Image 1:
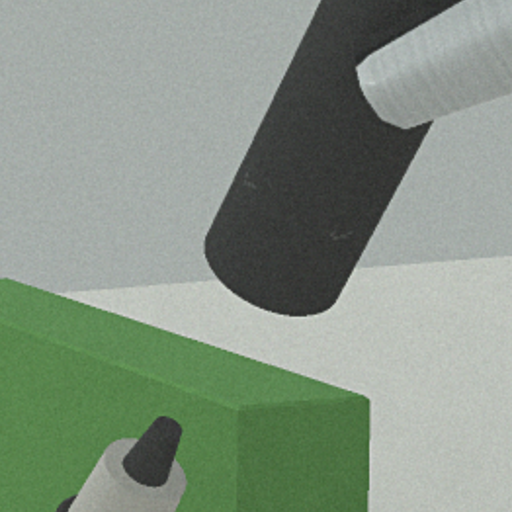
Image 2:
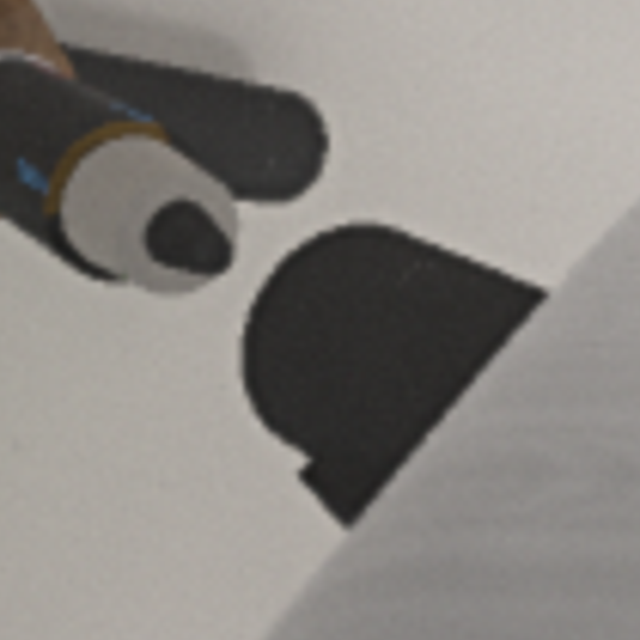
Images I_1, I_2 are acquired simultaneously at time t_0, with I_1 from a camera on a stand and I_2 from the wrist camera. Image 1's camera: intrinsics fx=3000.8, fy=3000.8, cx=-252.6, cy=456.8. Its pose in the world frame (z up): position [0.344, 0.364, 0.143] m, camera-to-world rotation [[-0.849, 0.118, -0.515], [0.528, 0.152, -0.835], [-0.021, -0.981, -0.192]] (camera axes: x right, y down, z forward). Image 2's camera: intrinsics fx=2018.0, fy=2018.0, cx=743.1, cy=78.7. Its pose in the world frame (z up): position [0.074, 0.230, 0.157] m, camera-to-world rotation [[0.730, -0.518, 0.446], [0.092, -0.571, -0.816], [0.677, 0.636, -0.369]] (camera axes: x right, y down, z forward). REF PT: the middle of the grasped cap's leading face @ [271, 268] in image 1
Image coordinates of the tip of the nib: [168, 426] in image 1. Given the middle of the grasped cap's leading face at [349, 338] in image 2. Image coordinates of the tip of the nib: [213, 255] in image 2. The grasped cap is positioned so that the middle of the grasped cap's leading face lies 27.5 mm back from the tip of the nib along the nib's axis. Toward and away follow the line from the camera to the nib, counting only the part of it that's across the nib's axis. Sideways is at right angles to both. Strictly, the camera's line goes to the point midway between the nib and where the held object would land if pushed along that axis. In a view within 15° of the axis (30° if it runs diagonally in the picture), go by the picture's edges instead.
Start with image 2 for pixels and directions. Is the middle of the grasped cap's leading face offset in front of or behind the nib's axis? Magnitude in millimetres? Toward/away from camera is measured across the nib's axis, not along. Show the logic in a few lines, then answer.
Image 2: leading end at [349, 338], nib at [213, 255]
Image 1: leading end at [271, 268], nib at [168, 426]
Let g be the gap along the axis, d the offset away from image 2's camera, and s the offset downward in image 2
s ≈ -0.1 mm
In image 2 it looks 11.1 mm out along the axis: 0.46 g + 0.89 d = 11.1
In image 1 it looks 21.9 mm out along the axis: 0.81 g + 0.13 d + 0.58 s = 21.9
Solving: g = 27.4 mm, d = -1.7 mm
So: In front, 1.7 mm
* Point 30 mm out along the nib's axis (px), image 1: [267, 243]
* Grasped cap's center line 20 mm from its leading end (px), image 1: [338, 137]
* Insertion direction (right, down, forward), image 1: [-0.29, 0.70, 0.65]
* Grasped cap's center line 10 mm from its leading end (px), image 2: [420, 374]
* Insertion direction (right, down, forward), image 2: [-0.60, -0.18, 0.78]
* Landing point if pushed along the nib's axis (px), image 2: [197, 244]
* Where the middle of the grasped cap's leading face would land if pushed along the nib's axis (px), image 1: [179, 434]
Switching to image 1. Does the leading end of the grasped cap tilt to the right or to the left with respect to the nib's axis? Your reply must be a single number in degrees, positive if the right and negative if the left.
1
